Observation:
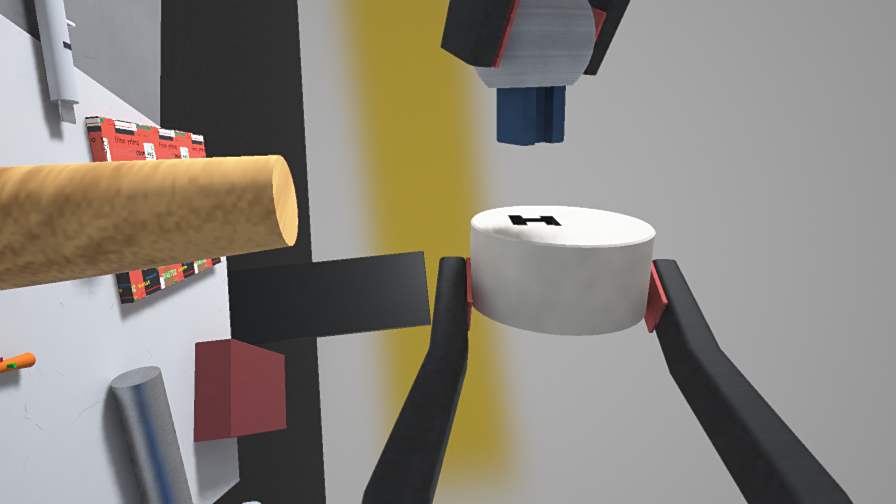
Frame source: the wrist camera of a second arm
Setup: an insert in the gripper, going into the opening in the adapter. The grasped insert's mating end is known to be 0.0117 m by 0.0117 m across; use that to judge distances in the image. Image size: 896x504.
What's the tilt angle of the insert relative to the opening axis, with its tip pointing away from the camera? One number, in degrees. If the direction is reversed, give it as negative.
2

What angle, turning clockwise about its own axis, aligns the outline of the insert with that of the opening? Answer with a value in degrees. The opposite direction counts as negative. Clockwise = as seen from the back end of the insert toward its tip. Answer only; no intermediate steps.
26

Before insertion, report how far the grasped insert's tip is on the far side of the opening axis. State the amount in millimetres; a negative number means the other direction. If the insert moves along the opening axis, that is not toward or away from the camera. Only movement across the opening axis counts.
-1.0

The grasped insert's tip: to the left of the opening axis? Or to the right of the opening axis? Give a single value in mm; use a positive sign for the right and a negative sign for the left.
-2.1

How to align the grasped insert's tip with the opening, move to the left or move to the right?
right

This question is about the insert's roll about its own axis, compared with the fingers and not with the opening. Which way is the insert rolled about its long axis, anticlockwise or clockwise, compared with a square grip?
clockwise

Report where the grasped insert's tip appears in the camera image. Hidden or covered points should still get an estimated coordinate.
(529, 142)

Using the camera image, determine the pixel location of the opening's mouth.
(533, 220)

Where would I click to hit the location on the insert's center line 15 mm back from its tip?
(530, 77)

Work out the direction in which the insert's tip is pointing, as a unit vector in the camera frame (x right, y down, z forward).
[0.03, 0.95, 0.30]

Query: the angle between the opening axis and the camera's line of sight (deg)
78

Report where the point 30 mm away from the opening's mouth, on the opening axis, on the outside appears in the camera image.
(541, 98)

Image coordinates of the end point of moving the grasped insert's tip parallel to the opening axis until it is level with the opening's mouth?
(525, 220)
